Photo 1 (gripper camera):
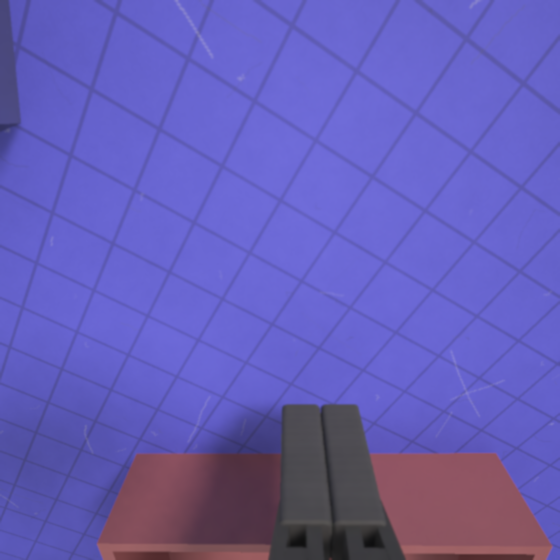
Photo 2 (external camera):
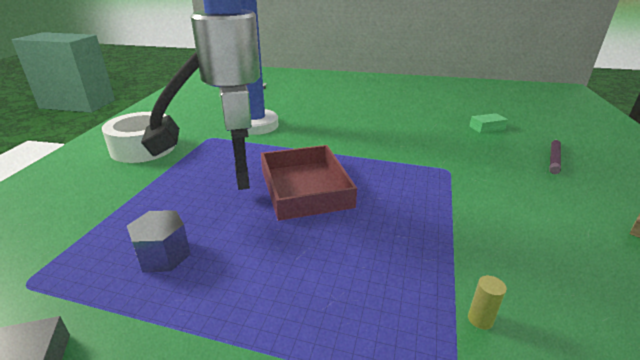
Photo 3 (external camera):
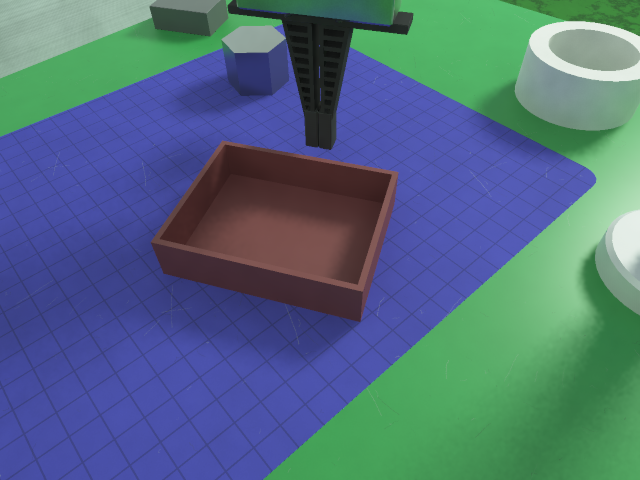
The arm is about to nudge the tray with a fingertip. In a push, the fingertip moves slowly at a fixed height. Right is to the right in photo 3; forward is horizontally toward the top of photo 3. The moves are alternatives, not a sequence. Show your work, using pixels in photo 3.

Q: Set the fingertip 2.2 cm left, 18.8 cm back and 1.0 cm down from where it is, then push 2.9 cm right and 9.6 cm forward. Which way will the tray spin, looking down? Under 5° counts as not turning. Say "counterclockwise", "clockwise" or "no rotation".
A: Center of mass: (284, 227)
Path: (283, 358) to (331, 233)
Looking along the push, its line passes 3.3 cm right of the center of mass.
Pushing on the right turns it counterclockwise.
Answer: counterclockwise

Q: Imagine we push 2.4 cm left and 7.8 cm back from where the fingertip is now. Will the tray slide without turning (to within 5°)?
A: Center of mass: (284, 227)
Path: (321, 142) to (287, 210)
The line of the push goes through the center of mass.
That leaves almost no lever to turn it.
Answer: Yes.

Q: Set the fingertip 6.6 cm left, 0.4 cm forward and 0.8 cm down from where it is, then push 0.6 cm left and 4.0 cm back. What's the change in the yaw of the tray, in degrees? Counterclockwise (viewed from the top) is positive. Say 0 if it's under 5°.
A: Center of mass: (284, 227)
Path: (241, 148) to (229, 180)
Looking along the push, its line passes 5.2 cm right of the center of mass.
Pushing on the right turns it counterclockwise.
Answer: 13
